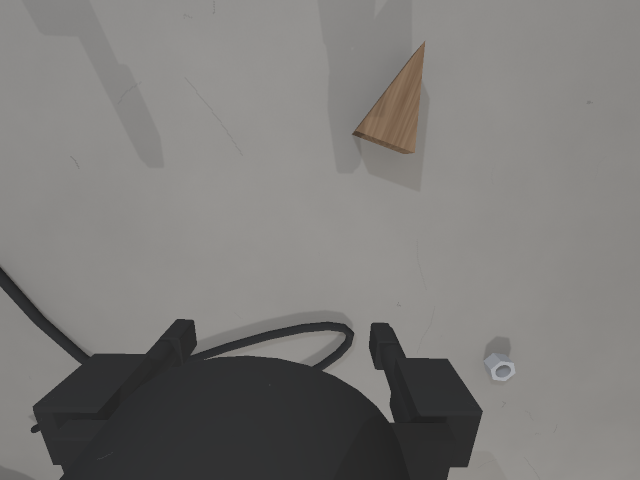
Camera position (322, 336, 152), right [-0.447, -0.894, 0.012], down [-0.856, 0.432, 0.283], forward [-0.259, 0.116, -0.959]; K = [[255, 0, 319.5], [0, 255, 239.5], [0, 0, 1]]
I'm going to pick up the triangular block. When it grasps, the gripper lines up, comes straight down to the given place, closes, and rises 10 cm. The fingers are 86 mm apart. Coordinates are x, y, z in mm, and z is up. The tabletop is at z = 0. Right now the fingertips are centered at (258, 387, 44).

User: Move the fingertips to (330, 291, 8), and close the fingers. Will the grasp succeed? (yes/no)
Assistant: yes
